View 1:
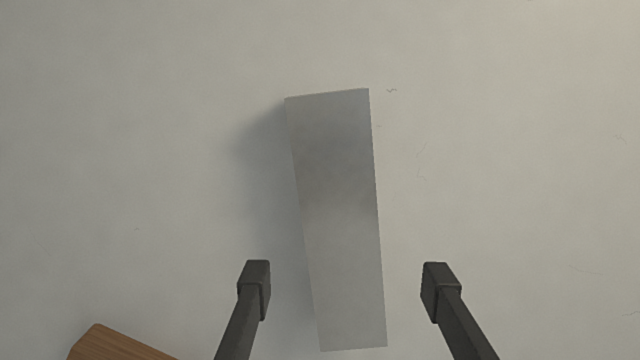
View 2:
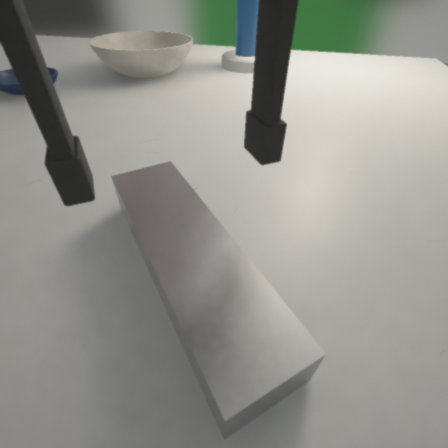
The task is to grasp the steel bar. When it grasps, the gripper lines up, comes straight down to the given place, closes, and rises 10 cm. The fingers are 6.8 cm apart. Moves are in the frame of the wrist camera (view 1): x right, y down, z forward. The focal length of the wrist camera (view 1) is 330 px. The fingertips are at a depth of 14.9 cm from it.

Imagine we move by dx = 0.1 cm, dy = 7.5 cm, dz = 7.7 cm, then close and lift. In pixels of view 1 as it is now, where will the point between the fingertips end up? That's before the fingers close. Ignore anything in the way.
(337, 354)

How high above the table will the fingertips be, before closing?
1.7 cm

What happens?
The fingers miss it, and close on air.
